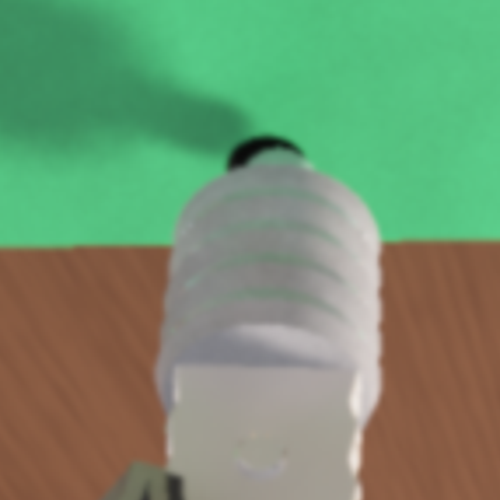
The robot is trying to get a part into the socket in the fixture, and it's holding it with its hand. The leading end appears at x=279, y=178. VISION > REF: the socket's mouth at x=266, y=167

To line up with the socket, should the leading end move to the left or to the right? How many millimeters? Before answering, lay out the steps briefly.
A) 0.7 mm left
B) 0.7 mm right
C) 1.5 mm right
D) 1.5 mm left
Leading end at x=279, y=178, socket at x=266, y=167
Gap along the axis ≈ 4.9 mm
Pushed straight in, it lands at x=279, y=150
Its miss has a component of 12.8 px to the right
Scale that way ≈ 8.41 px/mm
Offset = 12.8 / 8.41 = 1.5 mm
Answer: D

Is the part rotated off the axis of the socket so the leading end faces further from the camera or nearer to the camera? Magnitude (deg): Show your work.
If it were straight, the part would be seen about 41° from end-on
It's seen about 38° from end-on
Its rear end leans 41 - 38 = 3° nearer to the camera, so its leading end points further from the camera
Answer: 3° further

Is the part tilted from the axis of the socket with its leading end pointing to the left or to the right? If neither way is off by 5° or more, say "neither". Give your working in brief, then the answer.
Leading end at x=279, y=178
30 mm back along its center line: x=268, y=360
If it were straight, that would be at x=284, y=372
The difference has a component of 15.5 px to the left
At about 9.65 px/mm, that's 15.5 / 9.65 = 1.6 mm
Its rear end leans asin(1.6 / 30) = 3° that way, so its leading end points to the right
Answer: neither

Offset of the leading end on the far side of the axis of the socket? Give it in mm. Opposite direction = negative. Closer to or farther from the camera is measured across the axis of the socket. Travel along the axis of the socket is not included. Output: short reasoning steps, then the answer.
Leading end at x=279, y=178, socket at x=266, y=167
Gap along the axis ≈ 4.9 mm
Pushed straight in, it lands at x=279, y=150
Its miss has a component of 16.9 px nearer to the camera
Scale that way ≈ 6.63 px/mm
Offset = 16.9 / 6.63 = 2.5 mm
Answer: -2.5
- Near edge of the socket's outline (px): x=265, y=135
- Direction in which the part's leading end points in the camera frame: [0.06, -0.78, 0.62]
